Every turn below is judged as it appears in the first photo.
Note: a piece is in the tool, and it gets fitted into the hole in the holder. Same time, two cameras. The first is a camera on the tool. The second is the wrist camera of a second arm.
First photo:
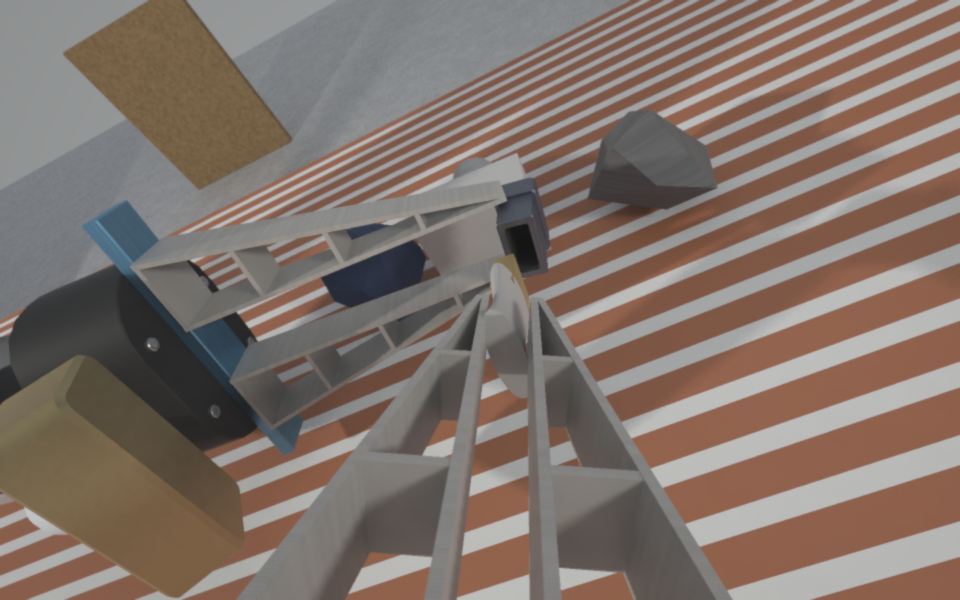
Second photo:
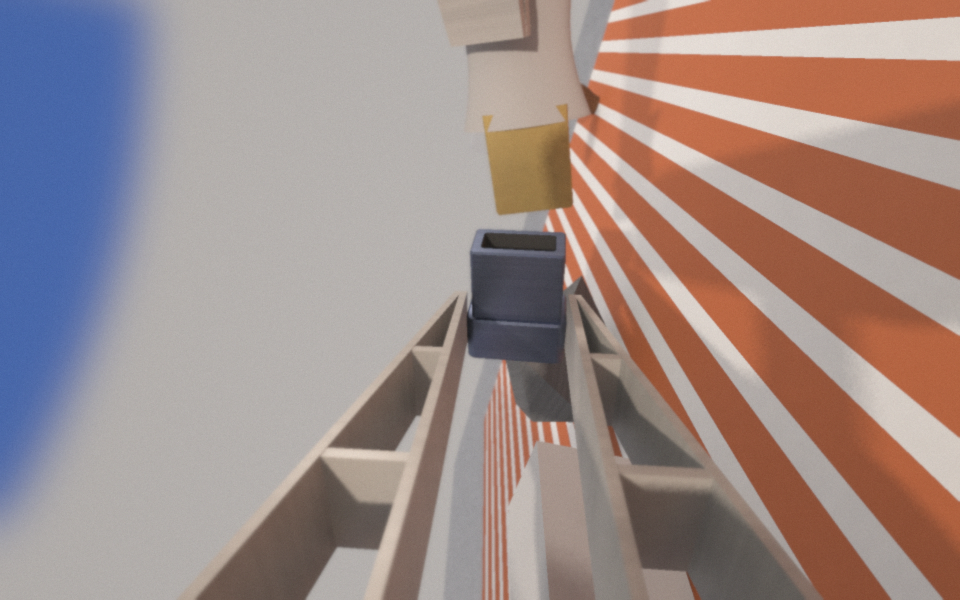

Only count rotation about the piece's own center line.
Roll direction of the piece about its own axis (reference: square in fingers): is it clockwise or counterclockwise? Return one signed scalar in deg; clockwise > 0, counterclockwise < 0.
-22
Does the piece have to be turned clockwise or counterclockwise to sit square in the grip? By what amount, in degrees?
clockwise, 22°
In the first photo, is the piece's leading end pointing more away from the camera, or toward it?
away
